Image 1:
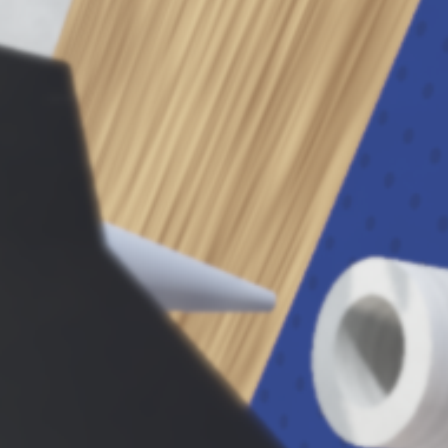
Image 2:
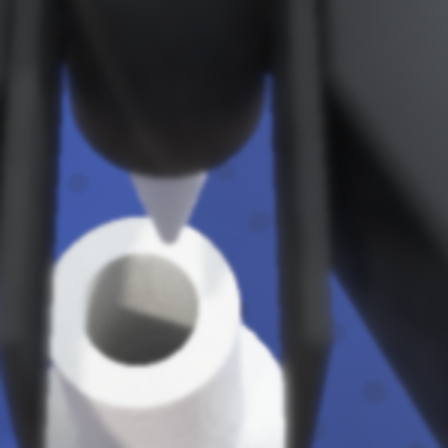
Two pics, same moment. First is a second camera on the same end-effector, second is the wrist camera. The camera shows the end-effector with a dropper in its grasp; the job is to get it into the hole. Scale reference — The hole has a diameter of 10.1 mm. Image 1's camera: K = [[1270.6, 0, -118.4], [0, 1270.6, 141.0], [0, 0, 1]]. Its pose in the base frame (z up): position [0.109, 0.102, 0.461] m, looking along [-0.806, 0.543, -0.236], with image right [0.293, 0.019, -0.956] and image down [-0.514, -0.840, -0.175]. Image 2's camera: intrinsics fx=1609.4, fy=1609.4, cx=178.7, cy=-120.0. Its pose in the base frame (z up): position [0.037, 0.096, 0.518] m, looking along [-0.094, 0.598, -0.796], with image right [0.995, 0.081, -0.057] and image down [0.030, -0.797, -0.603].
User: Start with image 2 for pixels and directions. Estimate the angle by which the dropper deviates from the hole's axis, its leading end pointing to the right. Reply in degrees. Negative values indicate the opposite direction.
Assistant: -3
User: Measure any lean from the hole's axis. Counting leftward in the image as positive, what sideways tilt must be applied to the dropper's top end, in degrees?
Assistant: 3°
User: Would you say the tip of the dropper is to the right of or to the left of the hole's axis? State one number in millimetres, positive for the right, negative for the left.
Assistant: 3.3
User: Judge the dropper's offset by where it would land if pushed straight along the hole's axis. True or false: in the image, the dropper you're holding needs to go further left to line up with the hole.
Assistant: True
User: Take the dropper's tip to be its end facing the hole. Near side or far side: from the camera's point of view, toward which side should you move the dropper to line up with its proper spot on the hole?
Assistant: Near side
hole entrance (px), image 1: (367, 350)
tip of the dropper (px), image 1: (269, 302)
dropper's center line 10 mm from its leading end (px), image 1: (166, 280)
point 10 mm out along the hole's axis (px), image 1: (267, 335)
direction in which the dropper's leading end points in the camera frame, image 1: [0.94, 0.21, 0.28]
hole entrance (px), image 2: (140, 308)
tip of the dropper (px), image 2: (169, 235)
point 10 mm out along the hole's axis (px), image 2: (130, 258)
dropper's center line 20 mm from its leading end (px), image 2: (167, 108)
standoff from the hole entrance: 11.3 mm
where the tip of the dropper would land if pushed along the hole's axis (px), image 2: (177, 293)
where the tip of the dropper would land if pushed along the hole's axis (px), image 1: (385, 321)
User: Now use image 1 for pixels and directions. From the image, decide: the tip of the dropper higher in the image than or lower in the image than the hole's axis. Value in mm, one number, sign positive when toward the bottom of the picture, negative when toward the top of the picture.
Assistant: -2.8
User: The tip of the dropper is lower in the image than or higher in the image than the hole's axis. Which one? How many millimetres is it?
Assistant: 2.8 mm higher
